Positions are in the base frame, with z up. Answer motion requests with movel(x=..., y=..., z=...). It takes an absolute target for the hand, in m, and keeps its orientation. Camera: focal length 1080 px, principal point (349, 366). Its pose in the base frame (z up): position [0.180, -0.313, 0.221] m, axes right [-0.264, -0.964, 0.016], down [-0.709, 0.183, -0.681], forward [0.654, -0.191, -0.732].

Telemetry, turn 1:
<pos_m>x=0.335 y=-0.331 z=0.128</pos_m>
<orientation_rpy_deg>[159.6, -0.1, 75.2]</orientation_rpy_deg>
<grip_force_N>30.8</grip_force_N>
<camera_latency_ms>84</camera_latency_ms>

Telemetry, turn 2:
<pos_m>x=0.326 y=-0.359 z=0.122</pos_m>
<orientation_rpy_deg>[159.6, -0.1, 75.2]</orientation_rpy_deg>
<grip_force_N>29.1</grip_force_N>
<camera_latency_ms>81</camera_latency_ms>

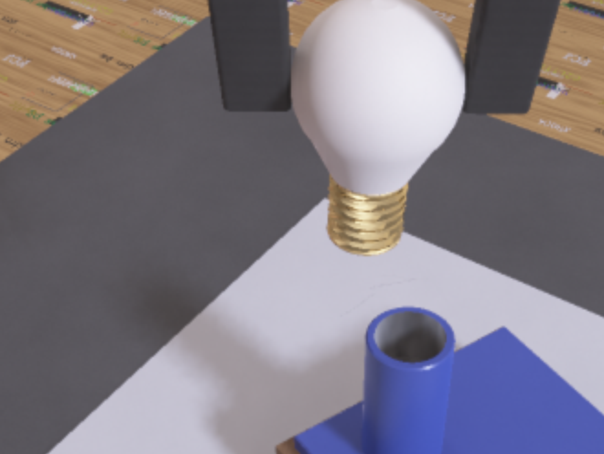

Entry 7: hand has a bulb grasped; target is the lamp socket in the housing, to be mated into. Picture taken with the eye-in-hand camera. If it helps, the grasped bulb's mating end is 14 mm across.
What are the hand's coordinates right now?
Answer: x=0.326 y=-0.359 z=0.122
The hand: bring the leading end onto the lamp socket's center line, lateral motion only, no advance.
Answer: movel(x=0.331, y=-0.372, z=0.122)
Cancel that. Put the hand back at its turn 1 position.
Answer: movel(x=0.335, y=-0.331, z=0.128)
